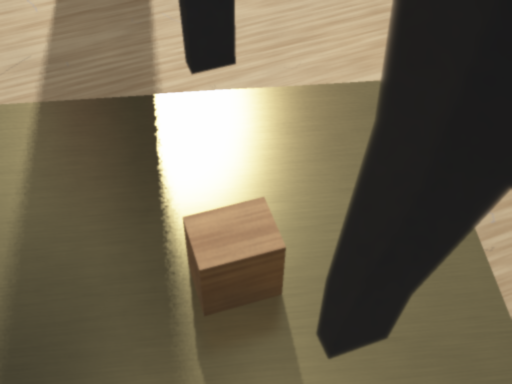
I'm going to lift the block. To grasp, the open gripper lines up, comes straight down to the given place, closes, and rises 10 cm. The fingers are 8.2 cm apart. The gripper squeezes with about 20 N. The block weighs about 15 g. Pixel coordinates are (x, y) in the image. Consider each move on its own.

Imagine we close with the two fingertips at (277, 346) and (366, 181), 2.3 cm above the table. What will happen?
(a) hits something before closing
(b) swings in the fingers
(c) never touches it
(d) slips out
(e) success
c

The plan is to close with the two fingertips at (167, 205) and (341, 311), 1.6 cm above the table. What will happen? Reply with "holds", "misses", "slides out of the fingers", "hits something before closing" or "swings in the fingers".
holds

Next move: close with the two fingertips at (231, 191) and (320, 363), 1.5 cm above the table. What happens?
It's held firmly, and lifts cleanly.

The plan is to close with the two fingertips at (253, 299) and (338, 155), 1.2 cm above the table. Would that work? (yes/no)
no

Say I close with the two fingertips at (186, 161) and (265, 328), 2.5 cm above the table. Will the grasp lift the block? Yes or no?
Yes

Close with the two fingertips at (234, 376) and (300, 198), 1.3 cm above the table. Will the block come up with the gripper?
No.

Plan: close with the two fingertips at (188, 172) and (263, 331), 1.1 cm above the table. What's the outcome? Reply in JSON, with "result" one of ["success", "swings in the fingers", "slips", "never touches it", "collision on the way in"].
{"result": "success"}

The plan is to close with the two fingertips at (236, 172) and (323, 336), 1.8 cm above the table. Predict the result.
It's held firmly, and lifts cleanly.

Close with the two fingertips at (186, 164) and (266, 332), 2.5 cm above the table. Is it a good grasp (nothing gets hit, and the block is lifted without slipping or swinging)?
Yes
